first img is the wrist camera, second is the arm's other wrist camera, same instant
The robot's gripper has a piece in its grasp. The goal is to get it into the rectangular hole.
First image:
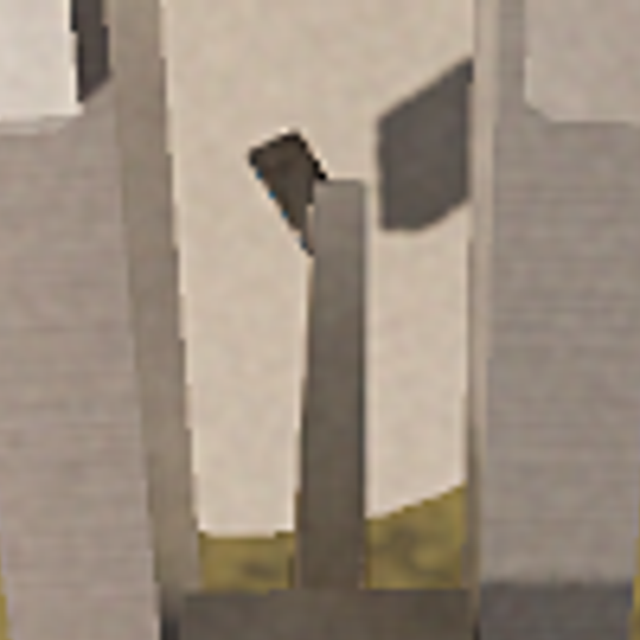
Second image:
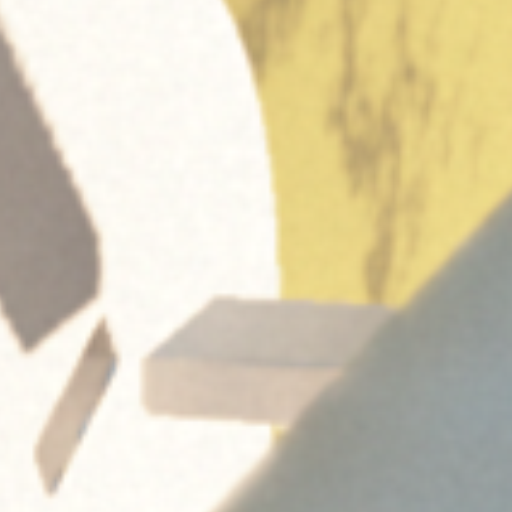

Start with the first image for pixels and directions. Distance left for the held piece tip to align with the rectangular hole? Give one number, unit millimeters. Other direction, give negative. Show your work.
Leading end at (341, 238), rectangular hole at (305, 195)
Gap along the axis ≈ 4.3 mm
Pushed straight in, it lands at (342, 213)
Its miss has a component of 38.1 px right
Scale that way ≈ 15.16 px/mm
Offset = 38.1 / 15.16 = 2.5 mm
Answer: 2.5

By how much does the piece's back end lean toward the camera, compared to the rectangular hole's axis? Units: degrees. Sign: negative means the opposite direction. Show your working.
If it were straight, the piece would be seen about 25° from end-on
It's seen about 25° from end-on
Its back end leans 25 - 25 = 0°
Answer: 0

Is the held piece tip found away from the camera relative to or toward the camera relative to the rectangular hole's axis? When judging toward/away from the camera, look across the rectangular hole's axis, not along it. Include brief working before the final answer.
The first image: leading end at (341, 238), rectangular hole at (305, 195)
The second image: leading end at (173, 353), rectangular hole at (78, 402)
Let g be the gap along the axis, d the offset away from the first image's camera, and s the offset to the right in the first image
s ≈ 2.5 mm
In the first image it looks 2.8 mm out along the axis: 0.41 g + 0.91 d - 0.02 s = 2.8
In the second image it looks 4.1 mm out along the axis: 0.93 g + 0.35 d - 0.12 s = 4.1
Solving: g = 4.3 mm, d = 1.2 mm
Answer: away

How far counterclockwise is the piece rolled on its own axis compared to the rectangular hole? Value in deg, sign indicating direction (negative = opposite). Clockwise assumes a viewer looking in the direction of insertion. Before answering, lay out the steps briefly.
Across its leading end, its midline runs from (322, 239) to (360, 238)
Matched to the rectangular hole, that would run from (324, 246) to (358, 231)
So it's rolled about 27° clockwise
Answer: -27

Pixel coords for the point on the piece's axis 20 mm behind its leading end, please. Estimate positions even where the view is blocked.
(337, 377)

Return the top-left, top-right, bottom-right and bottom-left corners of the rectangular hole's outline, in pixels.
(245, 153), (297, 128), (364, 238), (313, 261)

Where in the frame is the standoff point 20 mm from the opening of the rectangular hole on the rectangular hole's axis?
(295, 327)

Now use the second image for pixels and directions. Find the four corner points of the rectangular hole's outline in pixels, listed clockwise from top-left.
(106, 307), (121, 358), (49, 501), (33, 450)

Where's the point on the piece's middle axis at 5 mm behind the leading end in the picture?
(271, 360)

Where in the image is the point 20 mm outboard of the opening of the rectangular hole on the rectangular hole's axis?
(474, 430)

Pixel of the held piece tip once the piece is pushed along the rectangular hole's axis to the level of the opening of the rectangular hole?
(90, 347)
